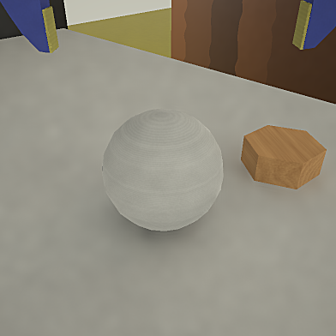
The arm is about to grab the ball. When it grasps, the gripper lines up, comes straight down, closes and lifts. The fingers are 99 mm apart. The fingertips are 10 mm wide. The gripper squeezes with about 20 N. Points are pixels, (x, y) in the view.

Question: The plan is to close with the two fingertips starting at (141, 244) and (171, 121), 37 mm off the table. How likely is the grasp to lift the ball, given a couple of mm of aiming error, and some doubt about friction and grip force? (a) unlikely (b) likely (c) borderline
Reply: b
